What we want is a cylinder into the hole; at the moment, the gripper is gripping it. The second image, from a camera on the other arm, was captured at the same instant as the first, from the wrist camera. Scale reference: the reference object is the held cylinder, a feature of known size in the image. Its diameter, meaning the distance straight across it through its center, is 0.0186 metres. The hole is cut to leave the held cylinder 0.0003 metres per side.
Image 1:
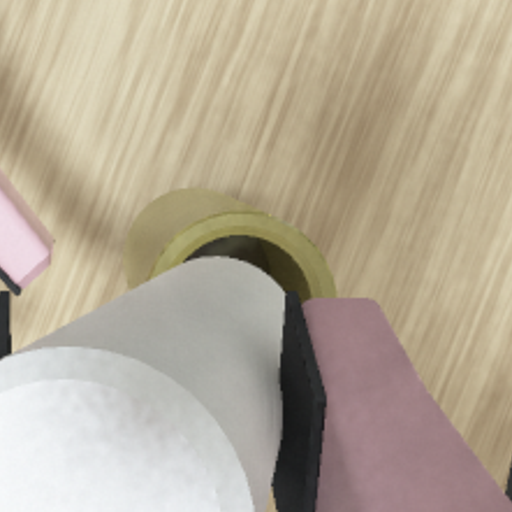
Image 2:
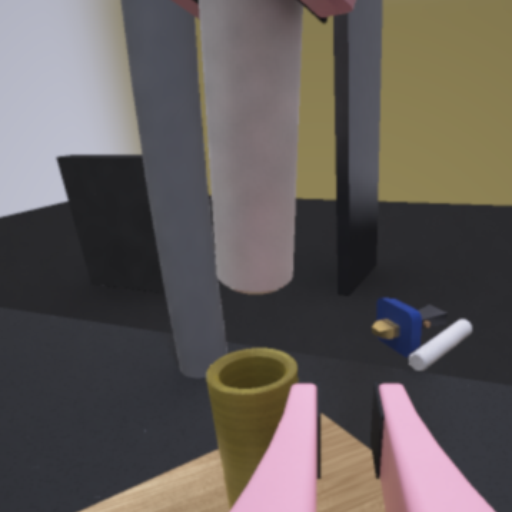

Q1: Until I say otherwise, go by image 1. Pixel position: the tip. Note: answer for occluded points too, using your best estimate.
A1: [216, 338]

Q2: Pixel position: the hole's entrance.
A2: [240, 308]

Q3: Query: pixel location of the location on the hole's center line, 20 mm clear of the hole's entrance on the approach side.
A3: [259, 329]

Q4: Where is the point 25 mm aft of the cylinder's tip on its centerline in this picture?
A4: [196, 365]

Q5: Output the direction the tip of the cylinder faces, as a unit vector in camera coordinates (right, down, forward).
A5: [0.18, -0.02, 0.98]

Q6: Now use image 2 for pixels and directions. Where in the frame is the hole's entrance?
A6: [251, 368]

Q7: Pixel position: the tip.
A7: [255, 278]

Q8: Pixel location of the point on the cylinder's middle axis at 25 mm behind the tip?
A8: [253, 175]

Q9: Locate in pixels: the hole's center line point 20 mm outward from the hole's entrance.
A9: [244, 303]

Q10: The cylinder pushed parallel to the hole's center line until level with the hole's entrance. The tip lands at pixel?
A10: [265, 375]

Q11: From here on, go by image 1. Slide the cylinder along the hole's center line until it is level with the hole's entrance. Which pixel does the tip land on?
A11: [196, 308]

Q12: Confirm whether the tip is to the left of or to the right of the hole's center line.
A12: left

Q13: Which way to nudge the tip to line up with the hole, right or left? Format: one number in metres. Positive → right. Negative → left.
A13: 0.0058

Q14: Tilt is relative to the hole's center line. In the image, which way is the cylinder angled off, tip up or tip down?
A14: Tip down

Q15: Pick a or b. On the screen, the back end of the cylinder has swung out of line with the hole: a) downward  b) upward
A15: b

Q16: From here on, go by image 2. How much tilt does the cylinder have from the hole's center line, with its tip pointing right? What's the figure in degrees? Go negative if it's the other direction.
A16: -4.5

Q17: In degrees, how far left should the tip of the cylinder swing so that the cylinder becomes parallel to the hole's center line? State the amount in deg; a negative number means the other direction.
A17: -4.5

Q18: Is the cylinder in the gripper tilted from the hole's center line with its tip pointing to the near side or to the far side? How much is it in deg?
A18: 9.1° to the far side
